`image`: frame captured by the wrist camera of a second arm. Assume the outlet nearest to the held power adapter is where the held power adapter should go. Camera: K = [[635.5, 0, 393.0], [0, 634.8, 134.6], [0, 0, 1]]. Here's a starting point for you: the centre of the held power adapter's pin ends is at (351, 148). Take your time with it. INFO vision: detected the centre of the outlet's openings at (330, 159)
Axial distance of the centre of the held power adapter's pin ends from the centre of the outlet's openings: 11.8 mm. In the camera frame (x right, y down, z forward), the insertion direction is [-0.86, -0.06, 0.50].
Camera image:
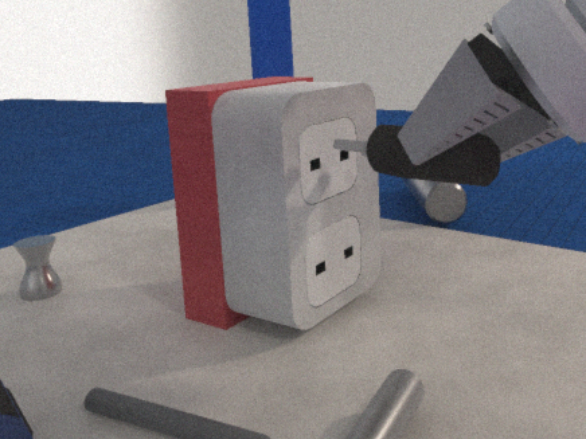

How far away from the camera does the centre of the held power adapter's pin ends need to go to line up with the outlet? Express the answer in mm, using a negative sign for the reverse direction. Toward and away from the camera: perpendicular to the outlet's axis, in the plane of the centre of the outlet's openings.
1.5
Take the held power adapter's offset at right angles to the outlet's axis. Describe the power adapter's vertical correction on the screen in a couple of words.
Move it down
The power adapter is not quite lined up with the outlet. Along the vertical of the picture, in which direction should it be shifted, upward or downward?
Downward
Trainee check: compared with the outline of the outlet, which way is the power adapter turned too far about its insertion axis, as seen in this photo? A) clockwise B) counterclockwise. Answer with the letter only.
A
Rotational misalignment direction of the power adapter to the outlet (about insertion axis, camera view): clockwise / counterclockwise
clockwise
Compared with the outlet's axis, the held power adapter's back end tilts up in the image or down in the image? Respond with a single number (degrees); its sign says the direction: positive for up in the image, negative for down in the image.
0.0
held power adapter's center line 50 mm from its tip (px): (456, 157)
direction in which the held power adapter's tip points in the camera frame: [-0.86, -0.06, 0.50]
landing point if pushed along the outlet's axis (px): (329, 146)
